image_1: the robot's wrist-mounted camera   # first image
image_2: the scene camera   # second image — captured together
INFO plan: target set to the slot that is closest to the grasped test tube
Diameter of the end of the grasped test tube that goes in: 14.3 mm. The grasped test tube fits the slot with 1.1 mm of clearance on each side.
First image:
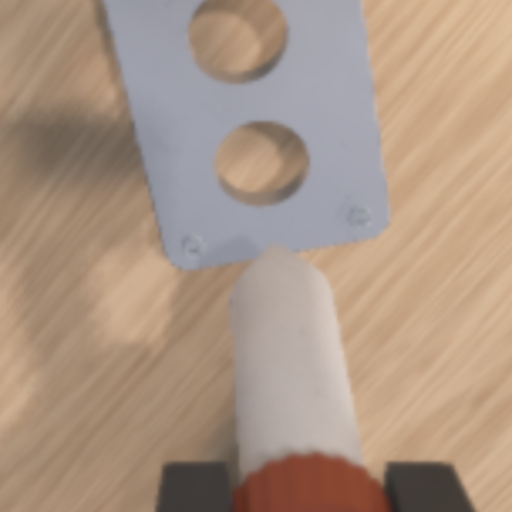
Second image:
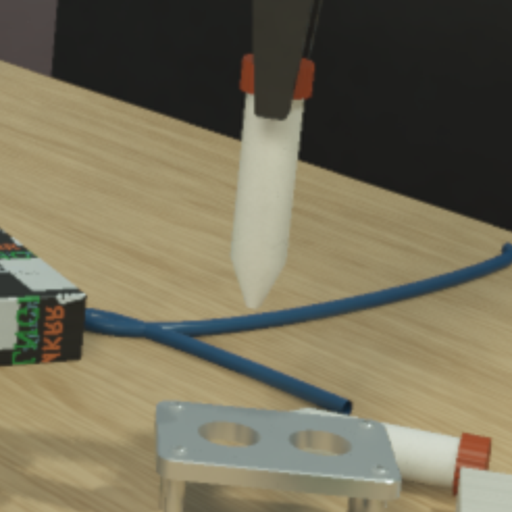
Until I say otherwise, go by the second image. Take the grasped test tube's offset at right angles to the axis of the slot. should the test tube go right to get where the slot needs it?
no
